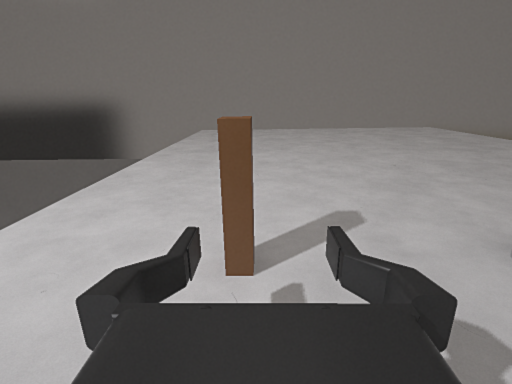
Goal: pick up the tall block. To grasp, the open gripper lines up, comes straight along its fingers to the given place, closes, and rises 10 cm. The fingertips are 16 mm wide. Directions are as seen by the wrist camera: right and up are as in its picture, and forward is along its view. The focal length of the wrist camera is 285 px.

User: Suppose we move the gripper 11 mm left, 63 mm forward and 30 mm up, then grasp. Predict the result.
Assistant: It's held firmly, and lifts cleanly.
